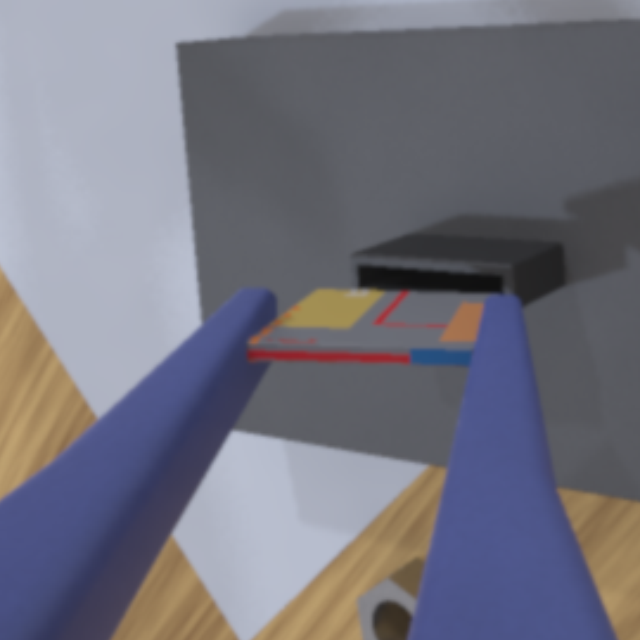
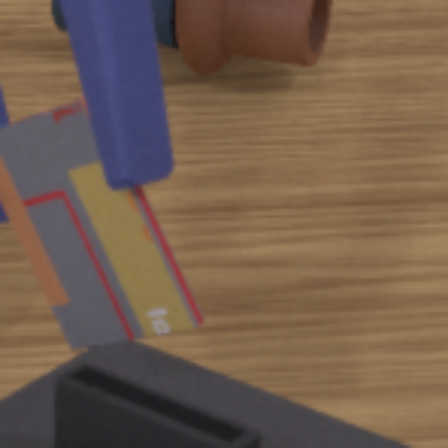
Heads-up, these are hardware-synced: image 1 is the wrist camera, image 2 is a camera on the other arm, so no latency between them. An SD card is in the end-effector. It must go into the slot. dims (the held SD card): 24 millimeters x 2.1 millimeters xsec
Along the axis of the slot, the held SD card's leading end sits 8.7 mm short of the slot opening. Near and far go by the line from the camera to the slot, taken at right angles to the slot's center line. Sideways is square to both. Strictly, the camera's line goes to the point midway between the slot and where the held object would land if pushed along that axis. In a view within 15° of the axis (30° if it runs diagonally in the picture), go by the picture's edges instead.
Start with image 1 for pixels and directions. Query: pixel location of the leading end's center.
(408, 299)
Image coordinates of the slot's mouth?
(427, 282)
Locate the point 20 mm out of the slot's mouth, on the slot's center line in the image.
(330, 323)
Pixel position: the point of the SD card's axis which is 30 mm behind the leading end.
(363, 350)
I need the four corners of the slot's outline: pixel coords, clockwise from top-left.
(356, 263), (503, 275), (505, 302), (358, 289)
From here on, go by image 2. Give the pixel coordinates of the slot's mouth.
(155, 403)
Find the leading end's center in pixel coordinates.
(136, 336)
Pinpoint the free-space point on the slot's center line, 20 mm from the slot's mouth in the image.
(161, 265)
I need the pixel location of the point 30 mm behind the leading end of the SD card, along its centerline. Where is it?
(38, 130)
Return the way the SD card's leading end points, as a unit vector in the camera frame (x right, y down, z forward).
[0.43, 0.90, 0.05]
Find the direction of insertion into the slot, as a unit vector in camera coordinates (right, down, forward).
[0.02, 0.93, 0.36]
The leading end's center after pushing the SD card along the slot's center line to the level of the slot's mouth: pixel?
(134, 395)
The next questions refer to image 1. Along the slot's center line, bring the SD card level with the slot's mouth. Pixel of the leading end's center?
(447, 282)
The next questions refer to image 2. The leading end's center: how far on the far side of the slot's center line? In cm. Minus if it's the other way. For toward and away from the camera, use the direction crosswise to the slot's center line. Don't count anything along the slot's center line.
0.18
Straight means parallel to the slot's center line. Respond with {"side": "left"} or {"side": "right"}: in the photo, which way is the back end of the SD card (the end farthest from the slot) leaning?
{"side": "left"}
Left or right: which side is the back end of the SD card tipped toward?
Left
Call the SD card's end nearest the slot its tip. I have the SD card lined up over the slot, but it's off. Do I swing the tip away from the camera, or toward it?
Away from the camera.
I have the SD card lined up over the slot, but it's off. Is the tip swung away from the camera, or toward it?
Toward the camera.
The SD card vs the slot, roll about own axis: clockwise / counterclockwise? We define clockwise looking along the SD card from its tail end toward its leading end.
Clockwise
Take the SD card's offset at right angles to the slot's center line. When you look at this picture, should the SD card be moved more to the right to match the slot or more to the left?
right
